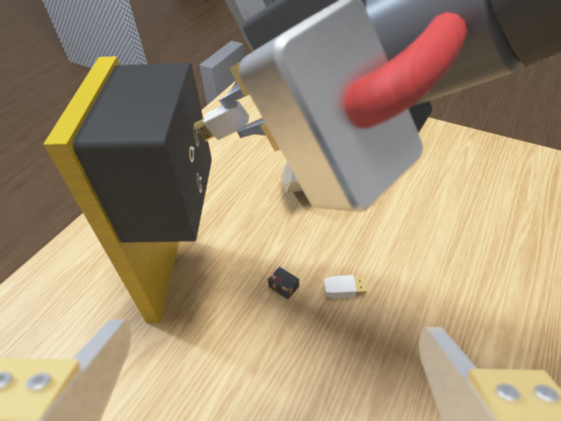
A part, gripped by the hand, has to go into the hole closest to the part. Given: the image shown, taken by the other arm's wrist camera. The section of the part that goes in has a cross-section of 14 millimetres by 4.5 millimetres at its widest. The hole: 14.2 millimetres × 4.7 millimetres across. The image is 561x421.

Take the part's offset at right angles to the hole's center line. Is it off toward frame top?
Yes
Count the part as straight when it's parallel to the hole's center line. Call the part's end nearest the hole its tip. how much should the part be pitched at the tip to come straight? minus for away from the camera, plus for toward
+18.0°
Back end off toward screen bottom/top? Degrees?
Toward screen top, 21.8°
